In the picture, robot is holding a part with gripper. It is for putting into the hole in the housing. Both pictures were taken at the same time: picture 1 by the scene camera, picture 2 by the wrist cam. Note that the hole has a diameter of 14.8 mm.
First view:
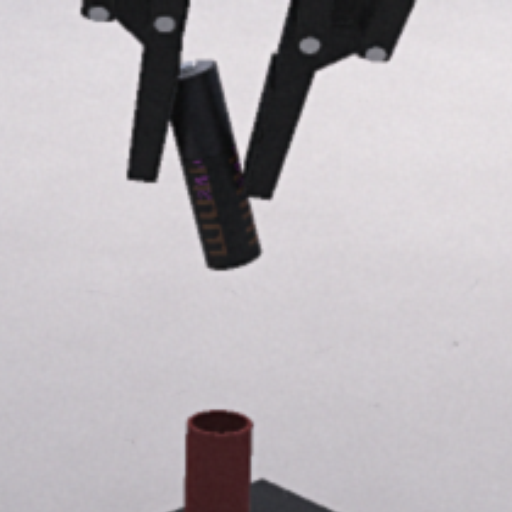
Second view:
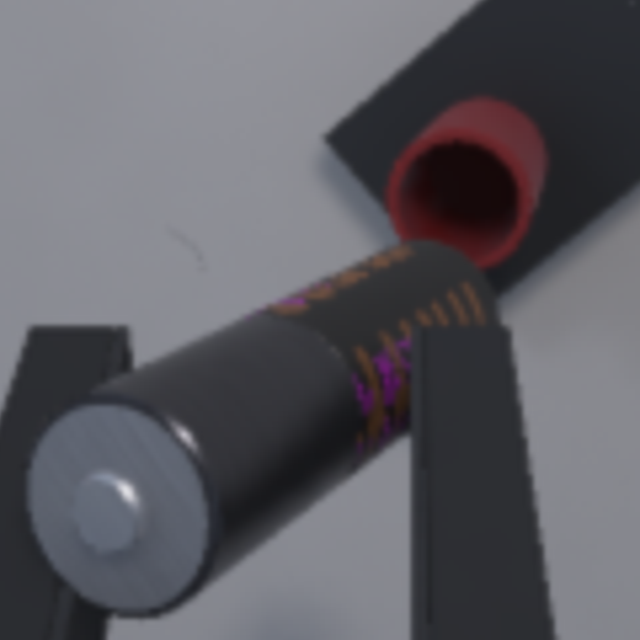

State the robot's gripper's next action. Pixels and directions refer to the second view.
Tilt the part's tail end 15 degrees right, pivoting on its leading end. Shift the part 2.1 mm left and 2.5 mm up in the image. Then push it straight in.
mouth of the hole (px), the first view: (219, 422)
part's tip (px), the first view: (234, 259)
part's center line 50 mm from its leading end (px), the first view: (187, 69)
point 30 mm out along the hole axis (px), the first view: (223, 313)
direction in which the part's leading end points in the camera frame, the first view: [0.28, 0.86, 0.43]
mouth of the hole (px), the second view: (458, 201)
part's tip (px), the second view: (427, 317)
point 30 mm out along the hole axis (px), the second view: (426, 253)
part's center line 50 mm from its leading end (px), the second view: (115, 508)
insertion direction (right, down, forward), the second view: [0.14, -0.09, 0.98]
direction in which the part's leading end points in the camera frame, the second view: [0.40, -0.09, 0.91]
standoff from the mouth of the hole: 45.3 mm
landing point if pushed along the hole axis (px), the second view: (476, 222)
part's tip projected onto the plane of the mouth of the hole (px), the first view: (228, 426)
